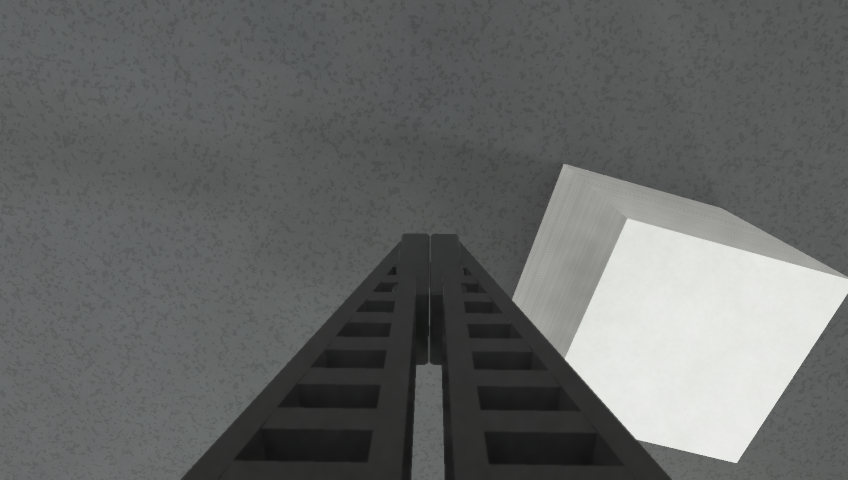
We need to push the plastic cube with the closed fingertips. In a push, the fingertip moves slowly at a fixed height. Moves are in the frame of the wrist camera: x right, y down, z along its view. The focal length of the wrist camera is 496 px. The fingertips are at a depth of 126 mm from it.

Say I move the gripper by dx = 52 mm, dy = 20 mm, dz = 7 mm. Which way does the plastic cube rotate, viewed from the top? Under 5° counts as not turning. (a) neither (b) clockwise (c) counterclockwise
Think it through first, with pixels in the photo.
The push goes from (429, 263) to (623, 338).
In the photo, it goes mostly right.
The center of mass is at (641, 299). Projected to the push's height, it's at (659, 320).
The push's line passes below the center of mass.
Pushing right, below the center of mass, turns it counterclockwise.
Answer: c

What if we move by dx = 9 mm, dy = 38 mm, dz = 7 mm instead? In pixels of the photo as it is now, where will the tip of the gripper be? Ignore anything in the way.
(464, 402)
